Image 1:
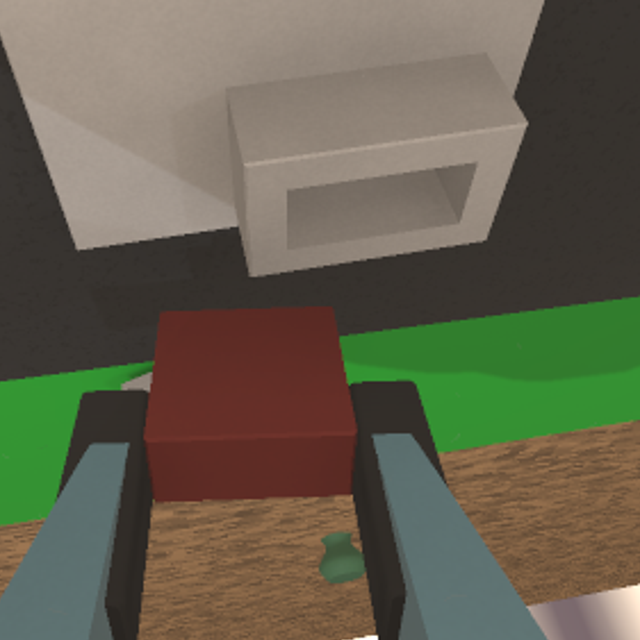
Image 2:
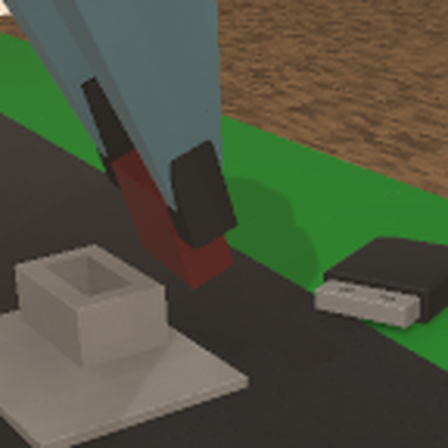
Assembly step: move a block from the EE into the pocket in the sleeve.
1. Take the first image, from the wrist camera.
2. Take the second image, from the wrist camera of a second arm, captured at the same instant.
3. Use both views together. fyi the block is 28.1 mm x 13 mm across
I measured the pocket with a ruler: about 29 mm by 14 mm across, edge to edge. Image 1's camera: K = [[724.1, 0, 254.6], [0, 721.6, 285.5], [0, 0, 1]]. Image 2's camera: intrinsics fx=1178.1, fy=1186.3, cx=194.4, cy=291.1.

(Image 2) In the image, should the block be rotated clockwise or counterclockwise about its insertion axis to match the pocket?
counterclockwise
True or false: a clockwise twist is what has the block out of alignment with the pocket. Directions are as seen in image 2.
True
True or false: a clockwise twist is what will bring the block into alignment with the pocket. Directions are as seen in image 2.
False
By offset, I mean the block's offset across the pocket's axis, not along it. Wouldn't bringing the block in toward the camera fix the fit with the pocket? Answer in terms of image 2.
No
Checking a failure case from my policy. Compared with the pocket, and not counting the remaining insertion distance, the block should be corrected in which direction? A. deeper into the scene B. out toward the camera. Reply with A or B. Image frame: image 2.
A
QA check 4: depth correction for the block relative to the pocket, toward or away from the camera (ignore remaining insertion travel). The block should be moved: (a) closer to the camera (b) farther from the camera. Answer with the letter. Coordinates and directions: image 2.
b
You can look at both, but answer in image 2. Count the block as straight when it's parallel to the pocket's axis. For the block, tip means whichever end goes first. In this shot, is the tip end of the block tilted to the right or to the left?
It's tilted to the right.
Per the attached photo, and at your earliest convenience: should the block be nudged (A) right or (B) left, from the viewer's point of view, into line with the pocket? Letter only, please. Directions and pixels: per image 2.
B
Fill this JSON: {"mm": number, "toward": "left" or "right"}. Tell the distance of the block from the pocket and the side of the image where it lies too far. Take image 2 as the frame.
{"mm": 27.7, "toward": "right"}
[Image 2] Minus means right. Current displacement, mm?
-27.7 mm
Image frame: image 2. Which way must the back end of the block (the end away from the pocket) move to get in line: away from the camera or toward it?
Away from the camera
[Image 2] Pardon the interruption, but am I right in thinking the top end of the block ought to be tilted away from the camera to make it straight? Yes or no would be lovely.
Yes
